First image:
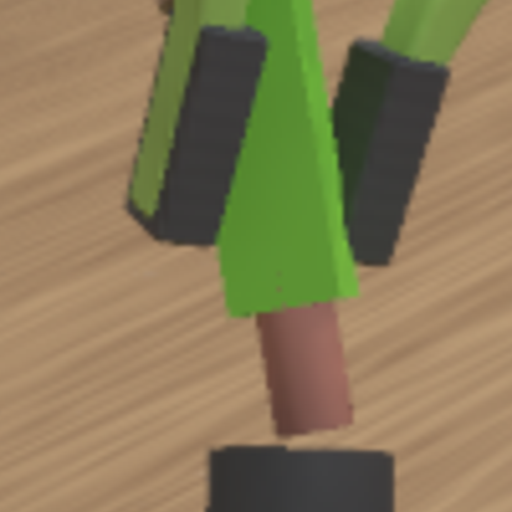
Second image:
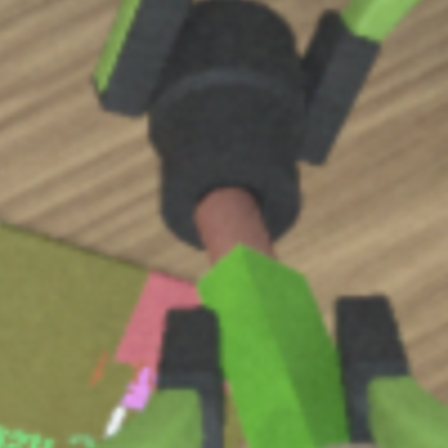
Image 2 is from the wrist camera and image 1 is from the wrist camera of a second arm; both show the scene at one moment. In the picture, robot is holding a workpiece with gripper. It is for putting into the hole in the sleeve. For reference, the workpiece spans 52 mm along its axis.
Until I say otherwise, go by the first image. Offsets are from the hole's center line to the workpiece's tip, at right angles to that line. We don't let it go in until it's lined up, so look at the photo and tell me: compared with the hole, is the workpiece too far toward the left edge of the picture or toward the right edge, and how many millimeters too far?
Toward the right edge, 1.2 mm

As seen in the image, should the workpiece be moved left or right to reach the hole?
Left

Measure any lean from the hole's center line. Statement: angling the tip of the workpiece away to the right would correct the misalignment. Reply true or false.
false

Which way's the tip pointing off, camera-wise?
Away from the camera.
